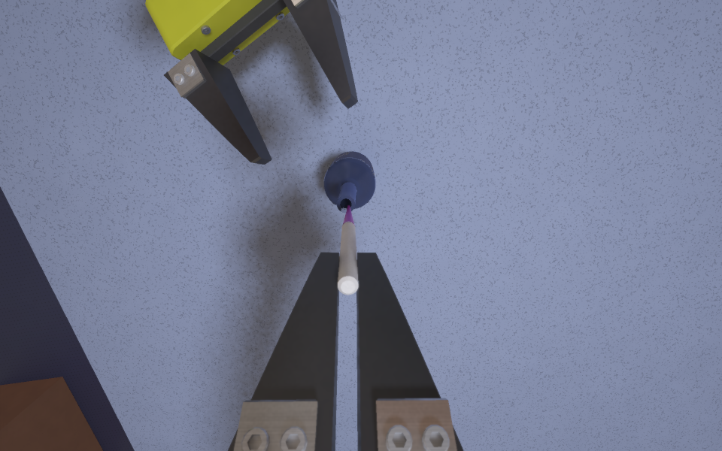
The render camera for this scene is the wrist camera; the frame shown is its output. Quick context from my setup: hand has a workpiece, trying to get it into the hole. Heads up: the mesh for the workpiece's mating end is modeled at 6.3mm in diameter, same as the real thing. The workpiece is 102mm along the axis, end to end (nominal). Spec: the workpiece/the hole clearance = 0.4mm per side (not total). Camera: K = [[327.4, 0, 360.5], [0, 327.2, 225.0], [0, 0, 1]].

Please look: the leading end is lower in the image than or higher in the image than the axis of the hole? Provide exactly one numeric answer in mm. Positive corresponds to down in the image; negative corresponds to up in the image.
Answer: 1.3

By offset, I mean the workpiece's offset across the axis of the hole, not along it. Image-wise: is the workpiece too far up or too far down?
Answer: Too far down

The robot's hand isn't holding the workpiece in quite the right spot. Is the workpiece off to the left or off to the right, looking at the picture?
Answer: It's off to the right.

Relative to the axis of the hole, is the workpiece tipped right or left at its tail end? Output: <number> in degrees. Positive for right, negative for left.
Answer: 2

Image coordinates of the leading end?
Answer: (348, 206)

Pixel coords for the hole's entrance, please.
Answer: (345, 204)

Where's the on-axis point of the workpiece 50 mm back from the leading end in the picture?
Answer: (348, 232)

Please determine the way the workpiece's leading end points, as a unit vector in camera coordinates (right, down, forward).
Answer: [-0.03, -0.30, 0.95]

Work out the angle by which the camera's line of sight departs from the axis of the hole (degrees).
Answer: 14 degrees

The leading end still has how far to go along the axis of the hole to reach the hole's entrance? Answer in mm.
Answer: Hard to tell when looking along the axis: roughly 0 to 10 mm. A side view would help.

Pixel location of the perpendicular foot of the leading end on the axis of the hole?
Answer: (345, 204)

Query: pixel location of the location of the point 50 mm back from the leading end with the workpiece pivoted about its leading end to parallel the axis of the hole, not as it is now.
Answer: (344, 233)
